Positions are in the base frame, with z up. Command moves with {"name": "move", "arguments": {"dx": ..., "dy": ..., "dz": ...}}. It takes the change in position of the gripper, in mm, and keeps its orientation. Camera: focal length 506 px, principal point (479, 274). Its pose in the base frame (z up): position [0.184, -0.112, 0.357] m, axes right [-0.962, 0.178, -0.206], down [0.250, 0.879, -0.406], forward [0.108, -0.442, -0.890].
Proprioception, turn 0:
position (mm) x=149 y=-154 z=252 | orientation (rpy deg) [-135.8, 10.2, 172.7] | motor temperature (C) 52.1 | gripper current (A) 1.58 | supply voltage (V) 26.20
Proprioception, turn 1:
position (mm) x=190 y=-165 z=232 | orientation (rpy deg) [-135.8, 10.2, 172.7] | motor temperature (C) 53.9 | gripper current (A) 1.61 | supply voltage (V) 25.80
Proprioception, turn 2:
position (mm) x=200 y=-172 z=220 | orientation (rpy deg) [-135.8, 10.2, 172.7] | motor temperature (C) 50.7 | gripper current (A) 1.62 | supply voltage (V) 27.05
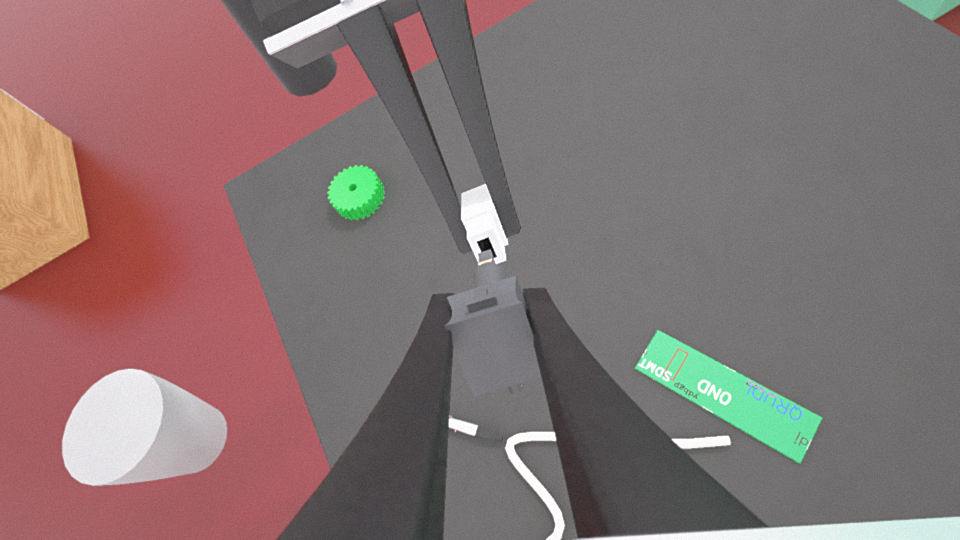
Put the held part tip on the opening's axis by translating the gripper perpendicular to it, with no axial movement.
{"name": "move", "arguments": {"dx": 0, "dy": 0, "dz": 0}}

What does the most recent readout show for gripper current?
1.62 A
